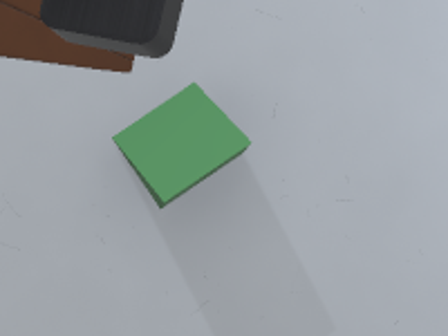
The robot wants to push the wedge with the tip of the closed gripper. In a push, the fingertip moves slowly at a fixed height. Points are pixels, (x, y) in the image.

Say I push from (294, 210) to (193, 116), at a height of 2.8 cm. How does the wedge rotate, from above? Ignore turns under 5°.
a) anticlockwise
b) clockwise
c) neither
a
